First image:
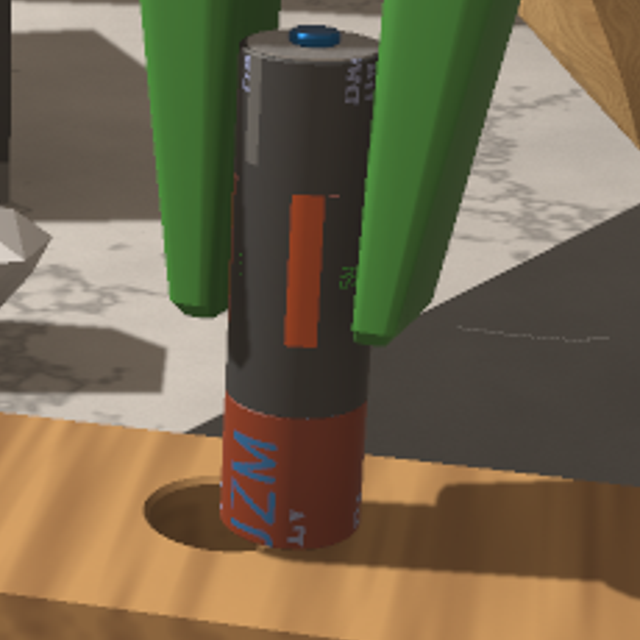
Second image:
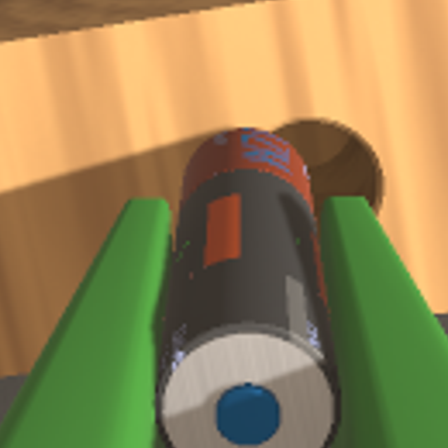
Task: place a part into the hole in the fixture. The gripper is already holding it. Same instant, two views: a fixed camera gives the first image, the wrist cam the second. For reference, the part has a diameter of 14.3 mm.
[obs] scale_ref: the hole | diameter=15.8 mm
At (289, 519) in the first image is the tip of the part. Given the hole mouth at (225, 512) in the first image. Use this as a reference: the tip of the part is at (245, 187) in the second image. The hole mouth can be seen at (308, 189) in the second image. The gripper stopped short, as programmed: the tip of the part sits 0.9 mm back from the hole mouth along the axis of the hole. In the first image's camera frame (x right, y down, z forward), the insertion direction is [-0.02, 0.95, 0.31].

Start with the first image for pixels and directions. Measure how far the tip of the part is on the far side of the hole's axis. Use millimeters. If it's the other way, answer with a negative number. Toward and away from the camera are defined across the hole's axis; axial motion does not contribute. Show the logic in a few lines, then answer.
The first image: tip at (289, 519), hole at (225, 512)
The second image: tip at (245, 187), hole at (308, 189)
Let g be the gap along the axis, d the offset away from the first image's camera, and s the offset to the right in the first image
s ≈ 6.7 mm
In the first image it looks -0.4 mm out along the axis: 0.89 g + 0.46 d - 0.01 s = -0.4
In the second image it looks -1.2 mm out along the axis: 0.33 g + 0.93 d + 0.14 s = -1.2
Solving: g = 1.0 mm, d = -2.7 mm
=> -2.7
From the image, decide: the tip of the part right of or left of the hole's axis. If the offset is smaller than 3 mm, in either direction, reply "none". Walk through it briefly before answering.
Tip at (289, 519), hole at (225, 512)
Gap along the axis ≈ 0.9 mm
Pushed straight in, it lands at (289, 528)
Its miss has a component of 64.7 px right
Scale that way ≈ 9.7 px/mm
Offset = 64.7 / 9.7 = 6.7 mm
=> right
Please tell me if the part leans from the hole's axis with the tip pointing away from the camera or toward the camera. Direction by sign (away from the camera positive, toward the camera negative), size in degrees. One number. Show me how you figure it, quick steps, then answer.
Tip at (289, 519)
50 mm back along its center line: (314, 43)
If it were straight, that would be at (313, 44)
The difference has a component of 1.7 px away from the camera
At about 2.49 px/mm, that's 1.7 / 2.49 = 0.7 mm
Its rear end leans asin(0.7 / 50) = 1° that way, so its tip points toward the camera
=> -1
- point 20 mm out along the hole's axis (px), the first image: (232, 334)
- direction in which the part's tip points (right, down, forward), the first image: [-0.02, 0.95, 0.30]
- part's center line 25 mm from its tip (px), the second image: (246, 276)
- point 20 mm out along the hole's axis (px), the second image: (318, 255)
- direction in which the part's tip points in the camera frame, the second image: [0.00, -0.33, 0.95]
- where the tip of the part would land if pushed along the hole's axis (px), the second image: (245, 184)
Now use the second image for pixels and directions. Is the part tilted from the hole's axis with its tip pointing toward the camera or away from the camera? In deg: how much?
toward, 1°
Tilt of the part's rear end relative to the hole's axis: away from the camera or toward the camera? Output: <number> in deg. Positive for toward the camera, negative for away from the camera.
-1
